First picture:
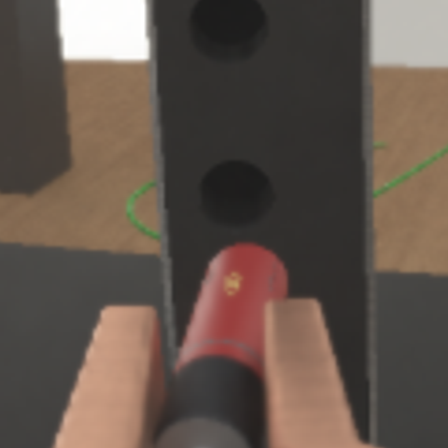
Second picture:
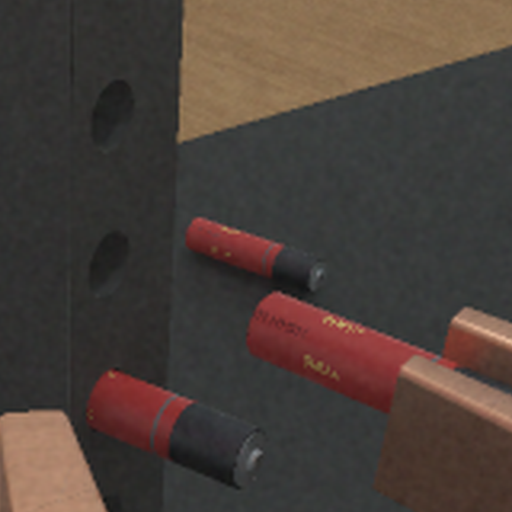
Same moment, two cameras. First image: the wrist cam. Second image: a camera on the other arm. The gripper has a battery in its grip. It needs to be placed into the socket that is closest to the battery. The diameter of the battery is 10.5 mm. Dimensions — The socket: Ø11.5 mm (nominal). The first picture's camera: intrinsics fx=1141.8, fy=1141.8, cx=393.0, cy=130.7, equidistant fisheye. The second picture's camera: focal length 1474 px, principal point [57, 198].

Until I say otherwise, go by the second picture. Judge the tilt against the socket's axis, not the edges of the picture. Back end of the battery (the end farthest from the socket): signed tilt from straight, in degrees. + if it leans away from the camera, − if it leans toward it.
-5°
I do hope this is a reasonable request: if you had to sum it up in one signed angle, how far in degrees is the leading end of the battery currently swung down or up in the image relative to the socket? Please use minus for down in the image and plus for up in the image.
+3°
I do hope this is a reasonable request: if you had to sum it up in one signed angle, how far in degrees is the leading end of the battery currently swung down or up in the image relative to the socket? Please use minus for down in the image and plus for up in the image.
+3°
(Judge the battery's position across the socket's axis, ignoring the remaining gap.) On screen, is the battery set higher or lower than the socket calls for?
lower
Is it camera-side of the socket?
No.
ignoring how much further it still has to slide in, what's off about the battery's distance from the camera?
it's too far
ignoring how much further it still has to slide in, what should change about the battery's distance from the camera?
make it closer
